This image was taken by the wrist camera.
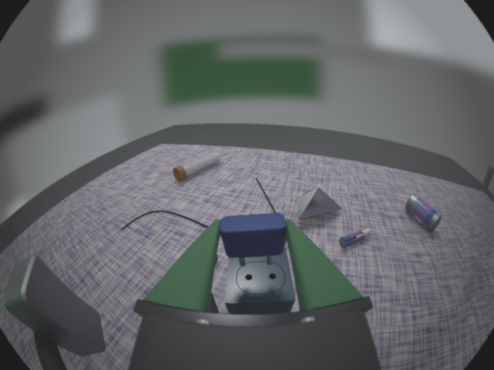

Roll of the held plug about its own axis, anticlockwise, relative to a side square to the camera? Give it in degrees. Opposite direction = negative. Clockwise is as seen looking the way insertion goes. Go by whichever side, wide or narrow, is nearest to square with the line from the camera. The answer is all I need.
-3

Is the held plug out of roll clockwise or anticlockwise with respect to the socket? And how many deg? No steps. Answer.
0 deg

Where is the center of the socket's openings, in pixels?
(260, 276)

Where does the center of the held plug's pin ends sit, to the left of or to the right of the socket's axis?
left

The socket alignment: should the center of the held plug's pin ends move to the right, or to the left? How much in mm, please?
right, 3 mm

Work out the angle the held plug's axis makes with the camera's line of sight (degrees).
35 deg
